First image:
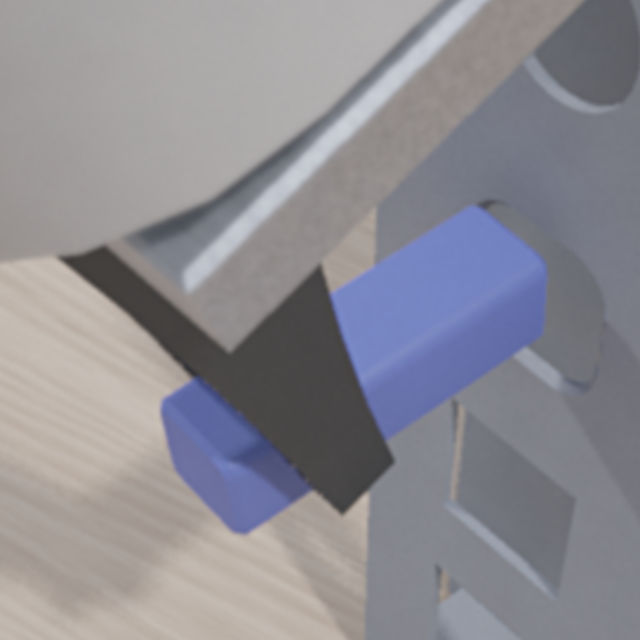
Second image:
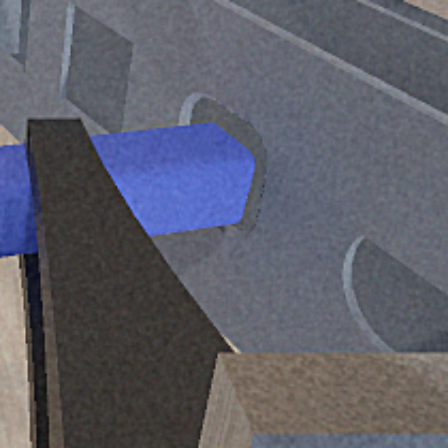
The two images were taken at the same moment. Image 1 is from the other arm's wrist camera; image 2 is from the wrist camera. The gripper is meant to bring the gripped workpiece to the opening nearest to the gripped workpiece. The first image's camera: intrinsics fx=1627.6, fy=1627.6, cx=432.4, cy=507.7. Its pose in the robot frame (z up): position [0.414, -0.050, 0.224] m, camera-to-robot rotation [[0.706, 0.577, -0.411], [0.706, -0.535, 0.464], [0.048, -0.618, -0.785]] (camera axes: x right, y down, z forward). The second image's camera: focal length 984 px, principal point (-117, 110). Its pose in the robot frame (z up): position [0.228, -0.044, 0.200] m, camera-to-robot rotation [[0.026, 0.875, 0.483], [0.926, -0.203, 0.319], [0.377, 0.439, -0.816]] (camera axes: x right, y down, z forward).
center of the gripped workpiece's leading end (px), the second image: (227, 171)
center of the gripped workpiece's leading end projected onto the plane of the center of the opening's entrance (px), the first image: (524, 260)
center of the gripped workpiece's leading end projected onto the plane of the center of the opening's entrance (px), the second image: (238, 169)
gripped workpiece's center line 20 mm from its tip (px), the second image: (126, 184)
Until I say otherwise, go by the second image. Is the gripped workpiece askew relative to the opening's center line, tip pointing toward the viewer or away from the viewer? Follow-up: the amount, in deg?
2° toward
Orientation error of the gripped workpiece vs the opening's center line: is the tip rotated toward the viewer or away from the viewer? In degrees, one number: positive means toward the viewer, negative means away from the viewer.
2
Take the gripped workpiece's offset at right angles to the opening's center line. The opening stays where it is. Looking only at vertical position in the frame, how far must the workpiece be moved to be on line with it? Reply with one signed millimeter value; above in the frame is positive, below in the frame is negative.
+1.6 mm
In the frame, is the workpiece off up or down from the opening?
down
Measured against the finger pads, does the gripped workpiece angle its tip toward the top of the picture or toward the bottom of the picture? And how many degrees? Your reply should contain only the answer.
3° down
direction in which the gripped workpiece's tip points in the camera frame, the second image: [0.95, -0.09, 0.29]
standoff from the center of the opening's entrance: 2.3 mm
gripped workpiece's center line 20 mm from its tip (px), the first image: (383, 351)
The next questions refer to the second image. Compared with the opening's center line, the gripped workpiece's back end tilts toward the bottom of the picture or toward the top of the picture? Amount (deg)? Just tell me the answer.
6° up
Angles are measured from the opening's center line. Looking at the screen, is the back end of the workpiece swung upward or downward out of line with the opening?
upward
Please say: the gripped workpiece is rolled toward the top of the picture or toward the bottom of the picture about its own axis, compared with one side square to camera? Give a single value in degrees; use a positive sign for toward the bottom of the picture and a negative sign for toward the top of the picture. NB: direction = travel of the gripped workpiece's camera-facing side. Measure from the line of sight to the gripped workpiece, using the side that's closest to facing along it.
35
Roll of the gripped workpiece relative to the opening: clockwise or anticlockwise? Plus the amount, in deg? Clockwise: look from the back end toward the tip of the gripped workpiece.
0°
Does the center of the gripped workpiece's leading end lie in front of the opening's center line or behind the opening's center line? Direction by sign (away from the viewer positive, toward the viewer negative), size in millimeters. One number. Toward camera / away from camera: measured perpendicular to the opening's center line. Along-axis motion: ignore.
-5.3
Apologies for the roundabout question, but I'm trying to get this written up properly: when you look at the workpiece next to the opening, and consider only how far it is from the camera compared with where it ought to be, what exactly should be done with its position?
Move it farther from the camera
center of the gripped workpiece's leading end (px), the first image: (510, 269)
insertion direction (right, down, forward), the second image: [0.93, -0.18, 0.33]
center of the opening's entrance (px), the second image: (216, 164)
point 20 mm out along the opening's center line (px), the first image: (414, 377)
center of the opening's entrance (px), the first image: (532, 299)
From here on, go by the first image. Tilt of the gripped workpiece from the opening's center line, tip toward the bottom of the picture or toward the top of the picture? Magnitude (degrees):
0°
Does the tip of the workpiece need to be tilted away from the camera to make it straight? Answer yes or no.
yes
